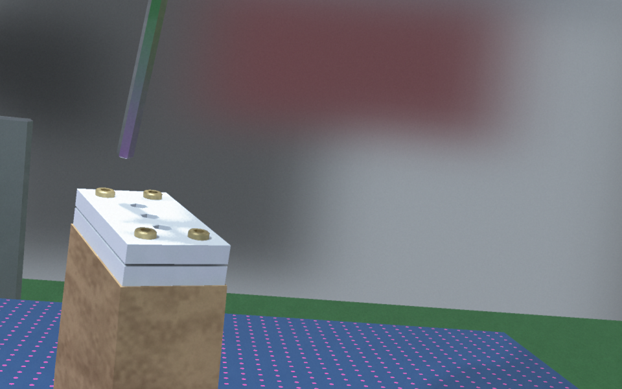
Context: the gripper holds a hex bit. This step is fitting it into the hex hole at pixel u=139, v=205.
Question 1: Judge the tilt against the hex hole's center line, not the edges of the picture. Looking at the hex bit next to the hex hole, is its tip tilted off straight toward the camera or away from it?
Its tip is tilted off away from the camera.
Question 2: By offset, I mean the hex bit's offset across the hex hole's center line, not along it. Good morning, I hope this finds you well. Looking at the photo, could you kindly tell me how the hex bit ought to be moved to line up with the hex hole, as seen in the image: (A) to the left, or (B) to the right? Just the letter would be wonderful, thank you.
B
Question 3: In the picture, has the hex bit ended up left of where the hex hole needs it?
Yes
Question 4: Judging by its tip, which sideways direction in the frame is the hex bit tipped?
Left
